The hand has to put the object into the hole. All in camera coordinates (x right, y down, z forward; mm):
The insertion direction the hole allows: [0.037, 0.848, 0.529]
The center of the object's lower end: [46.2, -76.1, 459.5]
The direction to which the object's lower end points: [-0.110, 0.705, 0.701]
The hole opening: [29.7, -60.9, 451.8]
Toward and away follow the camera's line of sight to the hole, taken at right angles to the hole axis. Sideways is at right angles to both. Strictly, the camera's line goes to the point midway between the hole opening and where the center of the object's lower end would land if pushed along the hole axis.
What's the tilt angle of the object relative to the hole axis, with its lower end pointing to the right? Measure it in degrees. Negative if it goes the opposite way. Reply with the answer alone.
-9

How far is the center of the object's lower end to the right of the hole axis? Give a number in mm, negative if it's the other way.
16

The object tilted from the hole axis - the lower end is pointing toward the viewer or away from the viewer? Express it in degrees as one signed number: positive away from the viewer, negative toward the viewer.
12

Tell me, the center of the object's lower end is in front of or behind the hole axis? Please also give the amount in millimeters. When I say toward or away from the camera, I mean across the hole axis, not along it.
16 mm behind
